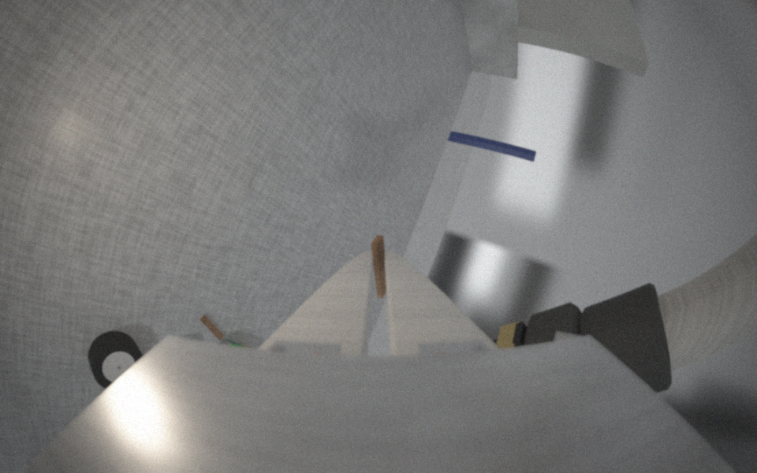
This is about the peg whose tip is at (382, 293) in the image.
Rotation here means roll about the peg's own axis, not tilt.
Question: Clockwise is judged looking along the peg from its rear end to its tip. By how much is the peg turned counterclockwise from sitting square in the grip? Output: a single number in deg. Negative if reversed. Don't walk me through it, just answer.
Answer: -27

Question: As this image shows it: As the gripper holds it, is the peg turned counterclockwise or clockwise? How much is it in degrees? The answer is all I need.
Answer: clockwise, 27 degrees
